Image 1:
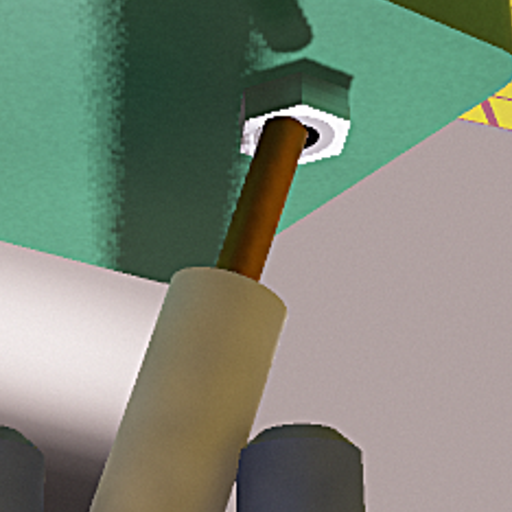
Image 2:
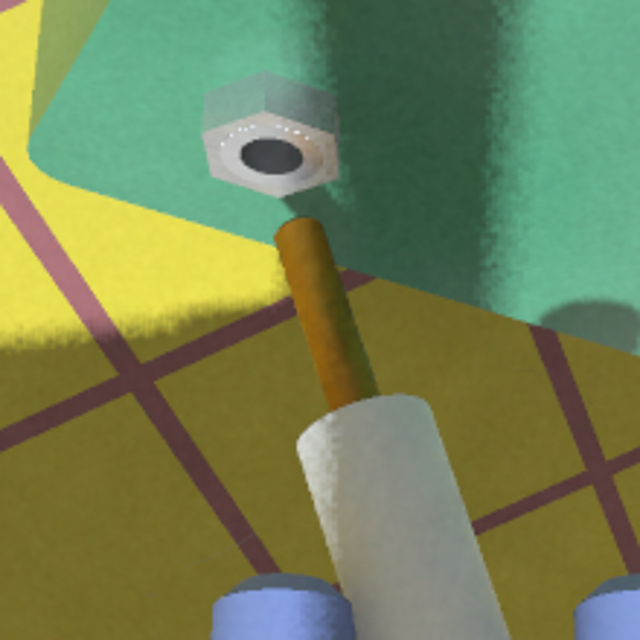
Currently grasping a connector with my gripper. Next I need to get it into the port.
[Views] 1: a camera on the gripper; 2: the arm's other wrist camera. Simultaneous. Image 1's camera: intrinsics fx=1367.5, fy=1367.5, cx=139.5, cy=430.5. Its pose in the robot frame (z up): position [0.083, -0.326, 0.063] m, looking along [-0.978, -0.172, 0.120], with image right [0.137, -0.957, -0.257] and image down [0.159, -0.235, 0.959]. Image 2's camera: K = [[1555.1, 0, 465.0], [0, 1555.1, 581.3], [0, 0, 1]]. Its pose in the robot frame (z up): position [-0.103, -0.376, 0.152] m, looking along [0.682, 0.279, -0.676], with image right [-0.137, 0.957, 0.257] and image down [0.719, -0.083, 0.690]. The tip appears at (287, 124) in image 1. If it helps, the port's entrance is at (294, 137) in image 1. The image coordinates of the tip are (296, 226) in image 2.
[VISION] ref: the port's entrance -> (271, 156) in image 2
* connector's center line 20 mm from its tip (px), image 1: (221, 319)
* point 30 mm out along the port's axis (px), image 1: (306, 441)
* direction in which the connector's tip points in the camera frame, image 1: [0.31, -0.90, 0.32]
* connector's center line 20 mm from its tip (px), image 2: (372, 453)
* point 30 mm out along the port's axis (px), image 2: (254, 534)
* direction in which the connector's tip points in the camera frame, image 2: [-0.31, -0.91, 0.29]
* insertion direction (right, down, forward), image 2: [0.00, -0.95, 0.32]
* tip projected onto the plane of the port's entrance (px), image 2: (297, 201)
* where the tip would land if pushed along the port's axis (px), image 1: (286, 101)
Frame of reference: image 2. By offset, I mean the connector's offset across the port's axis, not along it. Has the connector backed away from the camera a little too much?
Yes
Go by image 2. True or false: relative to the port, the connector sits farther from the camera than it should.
True
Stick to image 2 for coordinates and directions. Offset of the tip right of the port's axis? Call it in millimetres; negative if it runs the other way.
2.1
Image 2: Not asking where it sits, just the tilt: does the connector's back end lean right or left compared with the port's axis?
right
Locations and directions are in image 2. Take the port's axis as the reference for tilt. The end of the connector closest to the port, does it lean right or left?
It leans left.
